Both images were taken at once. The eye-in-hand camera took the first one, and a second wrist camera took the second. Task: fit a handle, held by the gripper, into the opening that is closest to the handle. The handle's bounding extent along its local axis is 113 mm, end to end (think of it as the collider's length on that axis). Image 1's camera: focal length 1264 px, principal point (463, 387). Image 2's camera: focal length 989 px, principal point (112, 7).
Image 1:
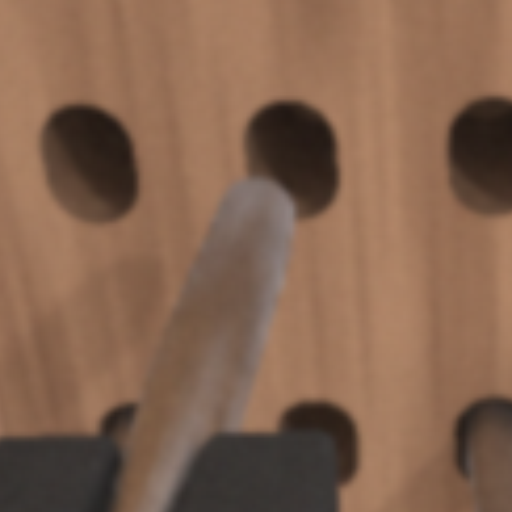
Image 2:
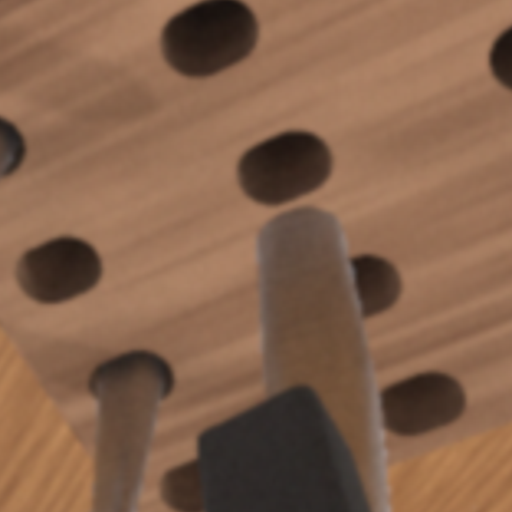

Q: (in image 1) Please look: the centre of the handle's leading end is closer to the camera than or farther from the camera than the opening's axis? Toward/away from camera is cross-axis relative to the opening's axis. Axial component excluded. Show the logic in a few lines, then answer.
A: Image 1: leading end at (262, 214), opening at (292, 161)
Image 2: leading end at (297, 223), opening at (284, 168)
Let g be the gap along the axis, d the offset away from image 1's camera, and s the offset to the right in image 1
s ≈ -1.5 mm
In image 1 it looks 6.2 mm out along the axis: 0.38 g + 0.92 d + 0.01 s = 6.2
In image 2 it looks 7.3 mm out along the axis: 0.47 g + 0.01 d + 0.88 s = 7.3
Solving: g = 18.4 mm, d = -0.8 mm
=> closer

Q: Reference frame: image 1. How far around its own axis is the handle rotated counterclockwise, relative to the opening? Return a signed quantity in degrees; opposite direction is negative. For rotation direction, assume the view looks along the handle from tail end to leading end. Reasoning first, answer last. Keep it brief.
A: Across its leading end, its midline runs from (240, 211) to (283, 216)
Matched to the opening, that would run from (240, 214) to (283, 214)
So it's rolled about 8° clockwise
=> -8
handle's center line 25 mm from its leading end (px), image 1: (221, 326)
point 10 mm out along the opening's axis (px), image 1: (282, 194)
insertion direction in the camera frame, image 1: [-0.01, -0.52, 0.85]
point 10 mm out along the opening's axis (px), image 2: (288, 201)
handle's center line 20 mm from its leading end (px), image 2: (309, 312)
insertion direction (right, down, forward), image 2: [0.11, -0.32, 0.94]
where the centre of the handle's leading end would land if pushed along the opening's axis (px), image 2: (289, 159)
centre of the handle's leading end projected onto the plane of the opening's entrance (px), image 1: (282, 150)

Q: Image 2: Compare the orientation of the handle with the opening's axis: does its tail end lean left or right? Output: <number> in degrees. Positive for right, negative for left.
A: 0
